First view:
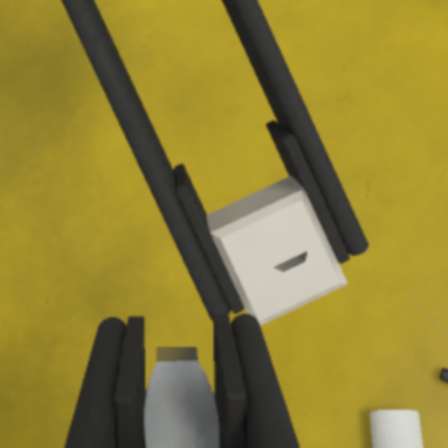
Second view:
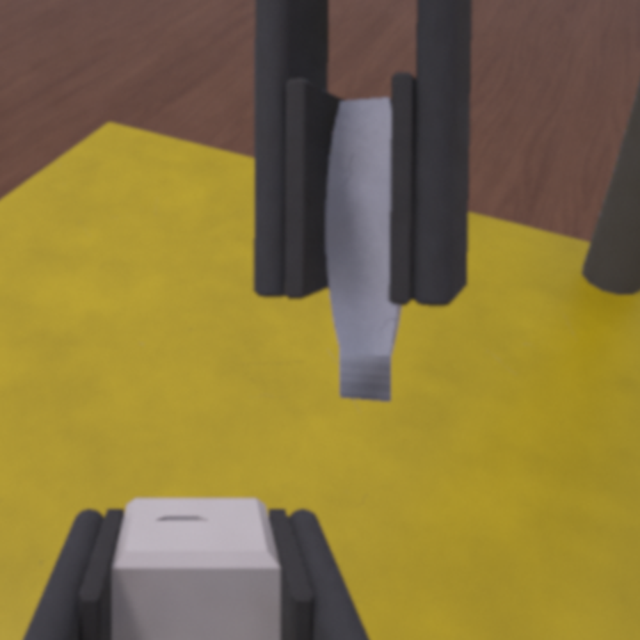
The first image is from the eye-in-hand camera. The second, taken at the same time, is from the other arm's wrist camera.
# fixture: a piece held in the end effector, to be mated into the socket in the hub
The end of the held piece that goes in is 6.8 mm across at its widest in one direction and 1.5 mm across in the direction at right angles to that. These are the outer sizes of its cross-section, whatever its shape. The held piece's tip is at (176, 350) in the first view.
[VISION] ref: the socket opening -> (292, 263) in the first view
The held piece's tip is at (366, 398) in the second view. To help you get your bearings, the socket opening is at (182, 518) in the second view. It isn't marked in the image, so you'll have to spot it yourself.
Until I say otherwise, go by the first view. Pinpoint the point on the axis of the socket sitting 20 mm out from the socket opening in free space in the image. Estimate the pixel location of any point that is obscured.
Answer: (313, 299)
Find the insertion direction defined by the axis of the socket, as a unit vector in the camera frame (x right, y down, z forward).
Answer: [-0.02, -0.01, 1.00]
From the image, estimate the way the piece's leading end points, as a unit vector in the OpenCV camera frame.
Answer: [-0.03, -0.03, 1.00]
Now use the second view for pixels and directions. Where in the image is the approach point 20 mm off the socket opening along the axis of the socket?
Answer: (182, 369)
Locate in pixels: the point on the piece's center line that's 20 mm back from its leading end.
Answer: (366, 247)
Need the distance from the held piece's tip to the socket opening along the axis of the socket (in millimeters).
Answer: 16.2
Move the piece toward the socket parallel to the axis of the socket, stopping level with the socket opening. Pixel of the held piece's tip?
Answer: (365, 519)
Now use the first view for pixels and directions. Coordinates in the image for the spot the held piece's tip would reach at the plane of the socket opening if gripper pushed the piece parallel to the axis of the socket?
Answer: (175, 315)
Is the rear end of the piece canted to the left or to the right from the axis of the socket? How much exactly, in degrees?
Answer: 0°
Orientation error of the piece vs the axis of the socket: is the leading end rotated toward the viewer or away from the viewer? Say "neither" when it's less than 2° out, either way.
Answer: neither
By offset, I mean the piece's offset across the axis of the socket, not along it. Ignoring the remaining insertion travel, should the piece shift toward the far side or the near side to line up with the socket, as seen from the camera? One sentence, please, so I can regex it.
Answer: It should shift toward the near side.
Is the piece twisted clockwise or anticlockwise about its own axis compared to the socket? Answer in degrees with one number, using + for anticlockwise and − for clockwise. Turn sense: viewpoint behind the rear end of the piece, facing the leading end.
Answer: -25
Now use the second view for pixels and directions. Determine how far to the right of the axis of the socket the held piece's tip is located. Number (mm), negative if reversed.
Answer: 24.3
